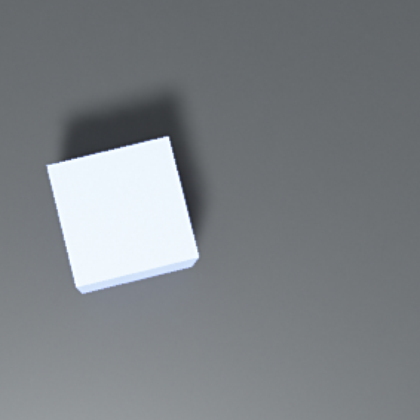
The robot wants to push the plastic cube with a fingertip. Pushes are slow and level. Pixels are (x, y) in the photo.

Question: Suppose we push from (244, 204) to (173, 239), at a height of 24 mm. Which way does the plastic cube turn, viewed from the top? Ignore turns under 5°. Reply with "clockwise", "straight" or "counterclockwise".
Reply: clockwise
